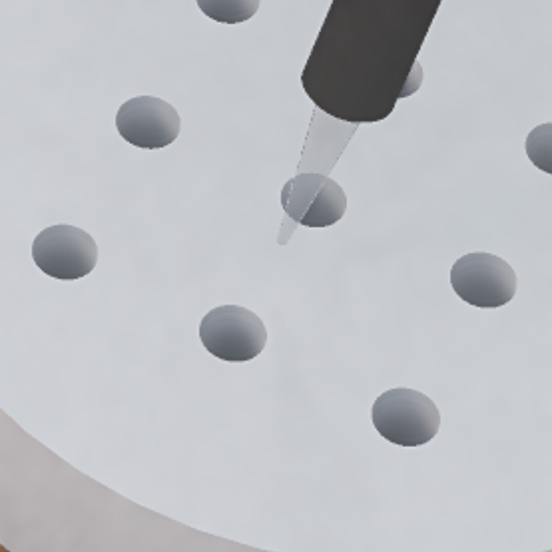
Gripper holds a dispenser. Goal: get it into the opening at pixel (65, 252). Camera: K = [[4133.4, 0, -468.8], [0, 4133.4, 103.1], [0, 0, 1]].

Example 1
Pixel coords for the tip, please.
(281, 241)
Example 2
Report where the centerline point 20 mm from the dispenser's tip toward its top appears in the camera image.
(322, 148)
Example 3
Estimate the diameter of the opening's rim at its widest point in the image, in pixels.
67
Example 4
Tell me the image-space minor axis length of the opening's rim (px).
55
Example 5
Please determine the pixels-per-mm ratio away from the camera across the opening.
5.1
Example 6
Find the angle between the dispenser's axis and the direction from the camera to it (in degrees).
52
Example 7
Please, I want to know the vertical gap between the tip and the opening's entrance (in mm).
6.8
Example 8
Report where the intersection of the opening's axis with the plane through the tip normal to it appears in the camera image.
(69, 228)
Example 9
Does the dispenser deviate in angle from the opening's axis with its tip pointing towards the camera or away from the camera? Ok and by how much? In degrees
17° towards
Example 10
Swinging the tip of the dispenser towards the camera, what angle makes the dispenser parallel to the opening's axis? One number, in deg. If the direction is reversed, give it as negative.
-17
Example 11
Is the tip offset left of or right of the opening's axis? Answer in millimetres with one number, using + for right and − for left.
33.2
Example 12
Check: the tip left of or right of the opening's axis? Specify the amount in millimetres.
33.2 mm right
